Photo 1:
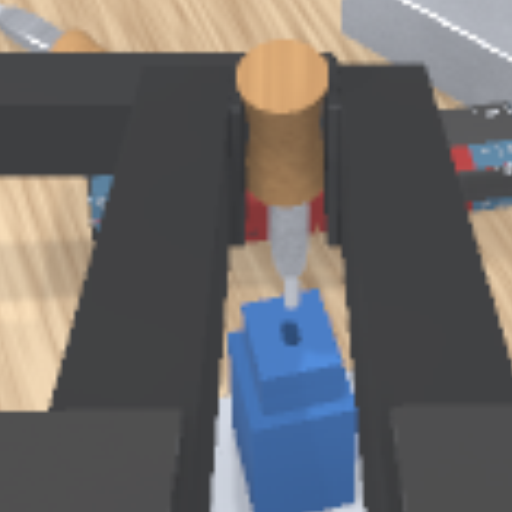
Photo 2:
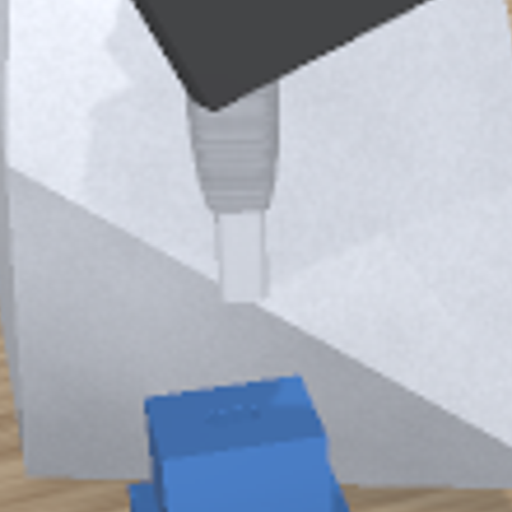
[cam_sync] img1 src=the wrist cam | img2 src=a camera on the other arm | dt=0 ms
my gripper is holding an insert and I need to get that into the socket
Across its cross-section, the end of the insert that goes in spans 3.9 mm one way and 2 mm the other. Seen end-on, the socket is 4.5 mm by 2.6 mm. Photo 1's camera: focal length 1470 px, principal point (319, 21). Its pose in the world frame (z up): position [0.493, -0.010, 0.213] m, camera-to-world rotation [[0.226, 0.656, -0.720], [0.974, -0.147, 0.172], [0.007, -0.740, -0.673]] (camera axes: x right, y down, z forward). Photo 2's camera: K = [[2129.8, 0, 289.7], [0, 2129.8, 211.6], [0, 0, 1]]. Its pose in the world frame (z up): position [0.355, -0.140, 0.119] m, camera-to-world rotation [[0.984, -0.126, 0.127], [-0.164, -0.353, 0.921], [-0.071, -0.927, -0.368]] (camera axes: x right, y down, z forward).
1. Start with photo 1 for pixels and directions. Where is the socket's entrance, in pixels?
(290, 333)
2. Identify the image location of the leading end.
(291, 297)
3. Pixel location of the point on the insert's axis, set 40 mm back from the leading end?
(283, 97)
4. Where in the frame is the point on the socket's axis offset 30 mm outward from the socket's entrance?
(289, 193)
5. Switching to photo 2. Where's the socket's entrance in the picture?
(233, 416)
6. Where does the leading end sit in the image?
(244, 296)
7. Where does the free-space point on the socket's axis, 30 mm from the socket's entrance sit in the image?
(201, 67)
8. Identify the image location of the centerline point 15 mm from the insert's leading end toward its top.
(234, 120)
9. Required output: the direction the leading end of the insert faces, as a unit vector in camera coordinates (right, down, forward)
[0.04, 0.92, 0.39]
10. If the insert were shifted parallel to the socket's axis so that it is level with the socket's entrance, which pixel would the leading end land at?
(254, 414)
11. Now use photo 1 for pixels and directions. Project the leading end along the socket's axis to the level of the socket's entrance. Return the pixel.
(292, 343)
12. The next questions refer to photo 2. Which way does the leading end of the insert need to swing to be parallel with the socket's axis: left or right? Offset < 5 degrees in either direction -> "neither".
neither
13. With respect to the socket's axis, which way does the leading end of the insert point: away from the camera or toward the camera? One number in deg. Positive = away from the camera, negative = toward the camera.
1
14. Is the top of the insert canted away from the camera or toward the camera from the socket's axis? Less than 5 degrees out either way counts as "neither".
neither
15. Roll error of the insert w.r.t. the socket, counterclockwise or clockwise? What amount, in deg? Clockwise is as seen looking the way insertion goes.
Unclear from this view: probably between 27 degrees clockwise and 10 degrees counterclockwise. I'd look again from closer, or from another side.
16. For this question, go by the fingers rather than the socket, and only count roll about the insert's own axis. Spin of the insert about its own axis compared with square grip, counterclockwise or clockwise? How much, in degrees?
Unclear from this view: probably between 30 degrees clockwise and 7 degrees counterclockwise. A closer look or another angle would help.
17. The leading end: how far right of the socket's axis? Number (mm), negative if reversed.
1.7
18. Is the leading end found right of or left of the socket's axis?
right
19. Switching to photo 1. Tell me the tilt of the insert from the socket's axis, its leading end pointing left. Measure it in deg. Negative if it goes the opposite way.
-1
